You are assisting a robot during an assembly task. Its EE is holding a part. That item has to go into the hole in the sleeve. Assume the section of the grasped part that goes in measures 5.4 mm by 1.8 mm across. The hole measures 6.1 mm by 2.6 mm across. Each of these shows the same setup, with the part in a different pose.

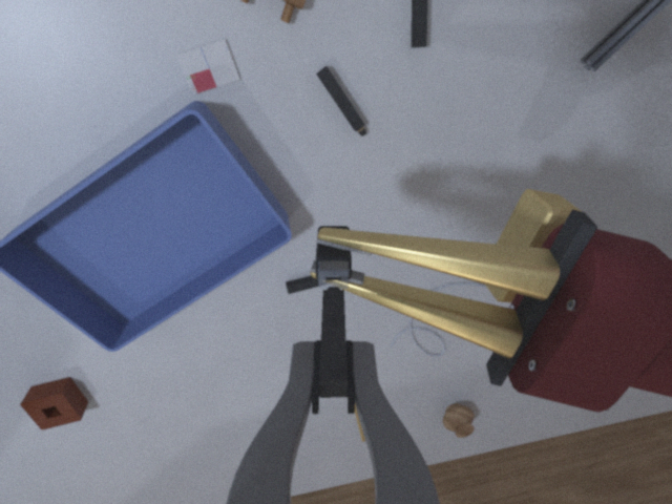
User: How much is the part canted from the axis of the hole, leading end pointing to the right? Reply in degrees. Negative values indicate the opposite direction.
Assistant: 0

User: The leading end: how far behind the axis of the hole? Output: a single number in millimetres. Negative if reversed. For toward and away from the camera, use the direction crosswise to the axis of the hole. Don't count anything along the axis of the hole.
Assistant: 0.0

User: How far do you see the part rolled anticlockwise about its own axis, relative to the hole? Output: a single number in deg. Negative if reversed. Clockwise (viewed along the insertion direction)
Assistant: 0

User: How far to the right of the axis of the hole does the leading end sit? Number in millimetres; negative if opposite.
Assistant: 0.0
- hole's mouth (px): (333, 279)
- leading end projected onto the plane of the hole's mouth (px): (333, 279)

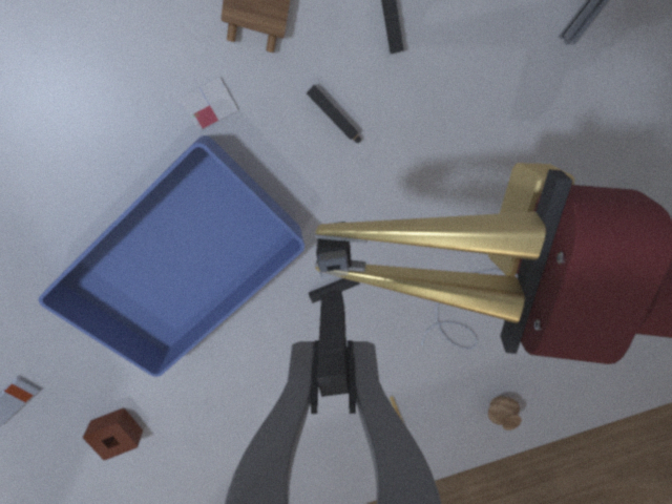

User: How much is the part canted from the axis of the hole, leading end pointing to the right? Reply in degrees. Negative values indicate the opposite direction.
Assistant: -1

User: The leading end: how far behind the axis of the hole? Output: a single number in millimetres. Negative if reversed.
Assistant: -0.3

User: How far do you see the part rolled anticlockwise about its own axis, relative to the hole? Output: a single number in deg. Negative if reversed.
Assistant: 0

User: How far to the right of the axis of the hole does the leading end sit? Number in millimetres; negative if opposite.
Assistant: 0.0
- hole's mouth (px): (333, 268)
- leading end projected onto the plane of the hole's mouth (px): (333, 267)

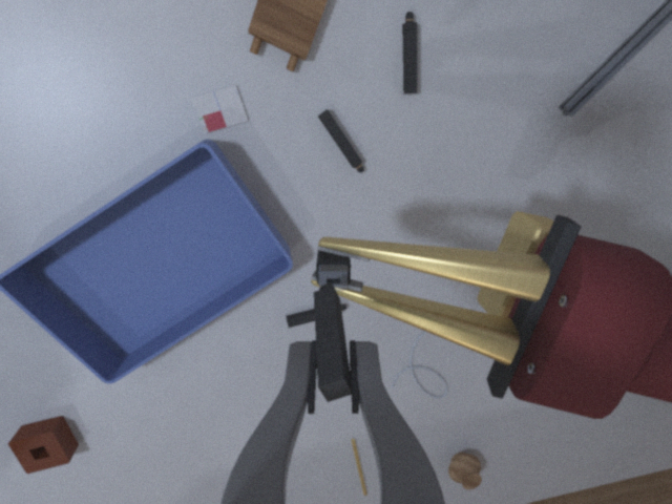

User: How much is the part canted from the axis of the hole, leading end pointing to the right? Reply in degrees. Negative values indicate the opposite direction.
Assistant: -4

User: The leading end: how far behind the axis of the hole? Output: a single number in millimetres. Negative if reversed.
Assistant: -3.9

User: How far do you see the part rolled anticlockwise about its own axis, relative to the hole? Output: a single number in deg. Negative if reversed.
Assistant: 22

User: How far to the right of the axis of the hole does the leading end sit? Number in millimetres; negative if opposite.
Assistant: -3.1
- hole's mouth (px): (333, 281)
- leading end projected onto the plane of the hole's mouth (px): (326, 272)

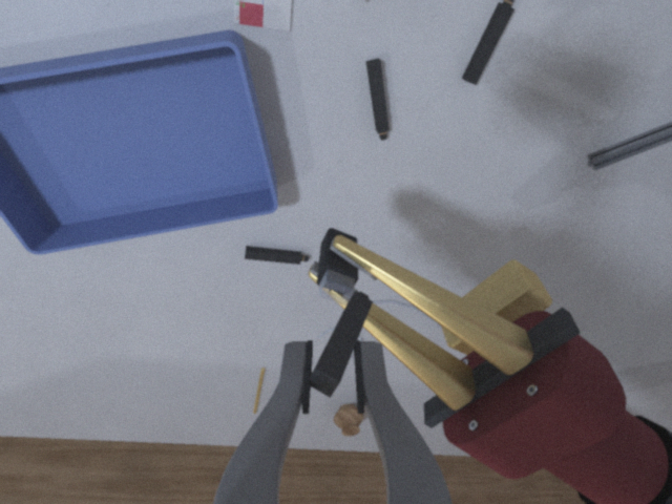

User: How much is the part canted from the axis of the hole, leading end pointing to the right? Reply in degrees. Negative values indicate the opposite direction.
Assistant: 15

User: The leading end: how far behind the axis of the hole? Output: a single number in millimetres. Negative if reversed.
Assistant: -0.4

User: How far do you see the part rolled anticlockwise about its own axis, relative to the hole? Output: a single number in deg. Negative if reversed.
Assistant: 1

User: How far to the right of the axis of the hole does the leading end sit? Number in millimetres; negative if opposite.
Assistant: 10.9
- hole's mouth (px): (336, 293)
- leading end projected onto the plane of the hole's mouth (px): (363, 293)

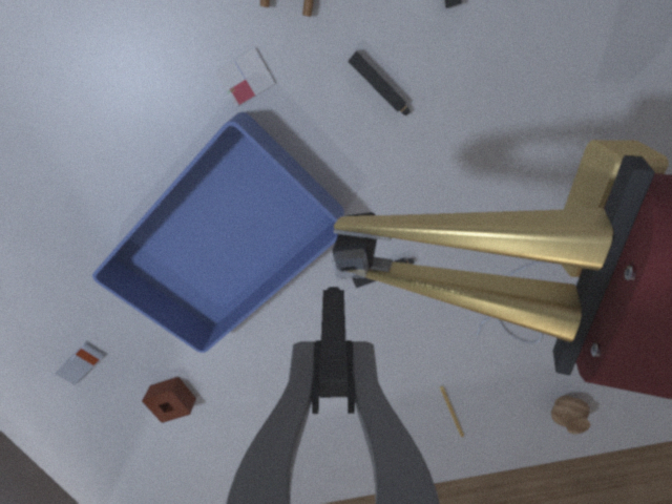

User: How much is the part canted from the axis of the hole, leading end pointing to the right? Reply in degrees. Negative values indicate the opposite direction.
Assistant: -9

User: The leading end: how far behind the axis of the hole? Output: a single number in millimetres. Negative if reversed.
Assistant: 8.2

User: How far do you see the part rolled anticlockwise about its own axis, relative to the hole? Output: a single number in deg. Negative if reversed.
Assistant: -13

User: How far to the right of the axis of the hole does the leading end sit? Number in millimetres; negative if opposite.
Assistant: -4.0
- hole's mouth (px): (349, 269)
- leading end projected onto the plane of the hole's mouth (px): (335, 282)

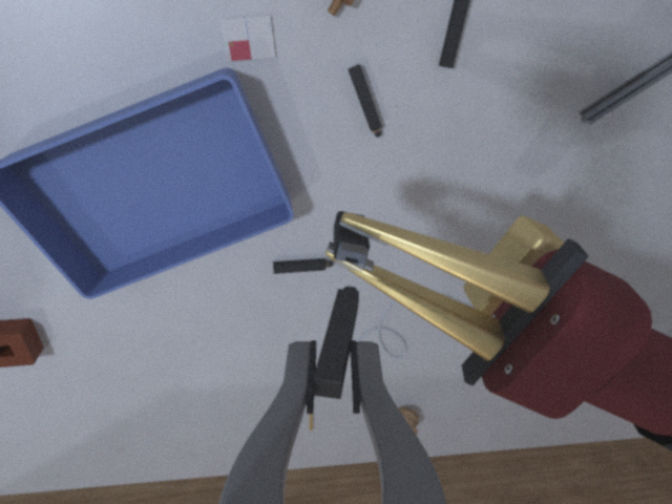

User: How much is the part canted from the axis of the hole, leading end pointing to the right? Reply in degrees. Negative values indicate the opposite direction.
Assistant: 10

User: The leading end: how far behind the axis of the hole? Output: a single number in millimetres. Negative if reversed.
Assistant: -0.3

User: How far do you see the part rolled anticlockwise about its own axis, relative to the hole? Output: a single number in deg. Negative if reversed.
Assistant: 12

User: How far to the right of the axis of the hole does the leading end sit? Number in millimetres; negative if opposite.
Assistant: -1.4
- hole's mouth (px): (352, 261)
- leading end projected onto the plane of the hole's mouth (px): (349, 260)

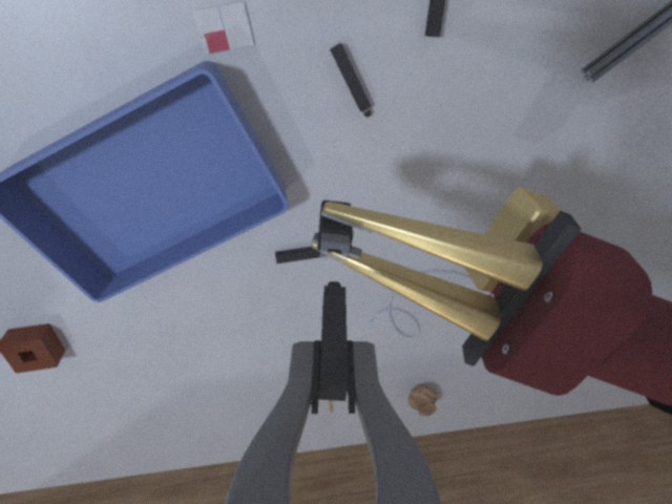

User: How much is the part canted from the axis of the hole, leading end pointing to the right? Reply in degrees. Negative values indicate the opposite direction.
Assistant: 0

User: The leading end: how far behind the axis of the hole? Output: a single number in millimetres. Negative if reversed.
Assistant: 1.3

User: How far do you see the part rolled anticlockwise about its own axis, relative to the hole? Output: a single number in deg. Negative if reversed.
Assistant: 2

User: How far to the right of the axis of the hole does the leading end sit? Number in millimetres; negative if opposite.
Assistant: -0.2
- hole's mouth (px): (335, 251)
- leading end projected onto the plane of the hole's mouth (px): (334, 254)

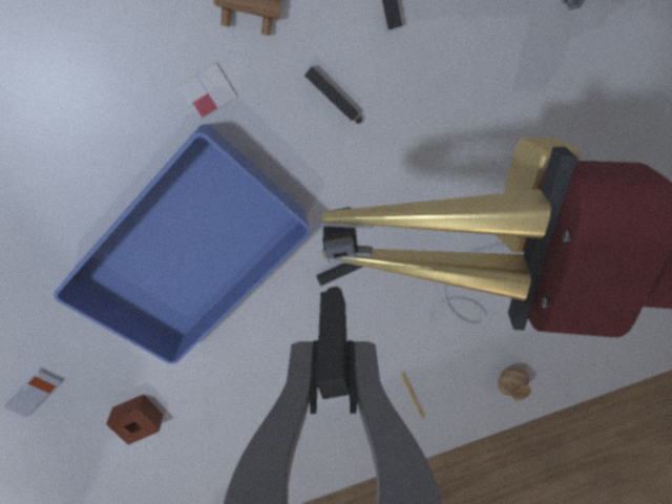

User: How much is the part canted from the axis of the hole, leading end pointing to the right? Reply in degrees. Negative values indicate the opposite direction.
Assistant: 0

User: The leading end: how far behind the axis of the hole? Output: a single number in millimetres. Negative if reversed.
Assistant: 0.5

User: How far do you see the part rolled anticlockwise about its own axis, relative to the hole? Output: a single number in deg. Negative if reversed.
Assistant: 2

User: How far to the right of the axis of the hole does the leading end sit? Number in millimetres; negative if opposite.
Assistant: -3.4
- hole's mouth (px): (340, 255)
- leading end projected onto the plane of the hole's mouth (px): (333, 256)
